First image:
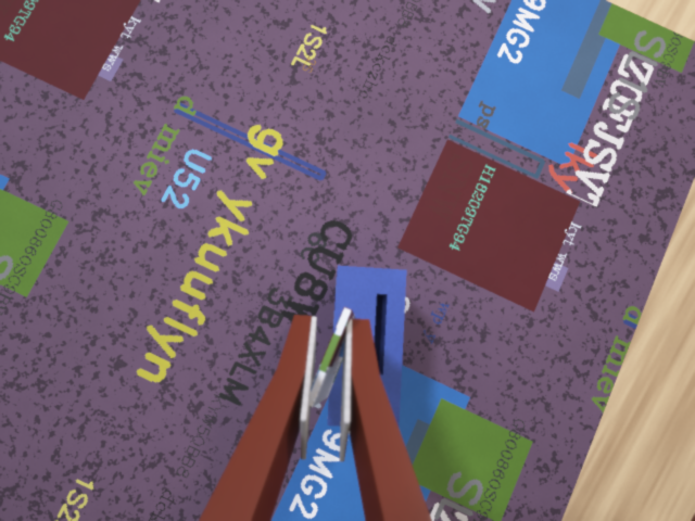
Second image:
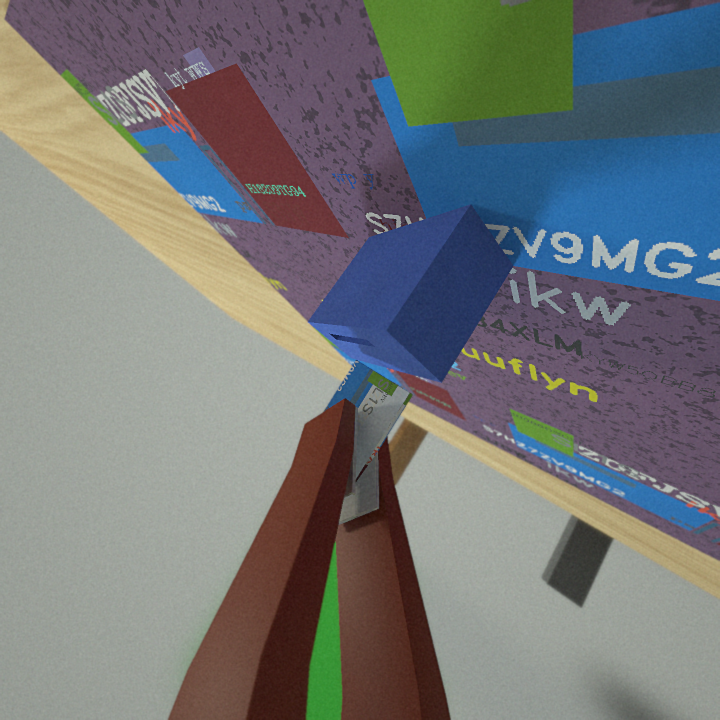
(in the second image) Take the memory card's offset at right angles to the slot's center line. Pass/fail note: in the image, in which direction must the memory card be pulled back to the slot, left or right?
Left

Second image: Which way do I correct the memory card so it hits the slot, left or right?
left

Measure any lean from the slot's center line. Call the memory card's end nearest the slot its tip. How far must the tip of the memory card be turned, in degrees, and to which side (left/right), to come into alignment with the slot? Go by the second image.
2 degrees, right

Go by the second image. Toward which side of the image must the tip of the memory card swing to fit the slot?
Right

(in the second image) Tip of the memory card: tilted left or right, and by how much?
Left by 2°

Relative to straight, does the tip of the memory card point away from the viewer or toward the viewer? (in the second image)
toward

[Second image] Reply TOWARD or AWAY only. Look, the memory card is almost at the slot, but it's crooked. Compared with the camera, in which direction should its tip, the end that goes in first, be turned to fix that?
AWAY
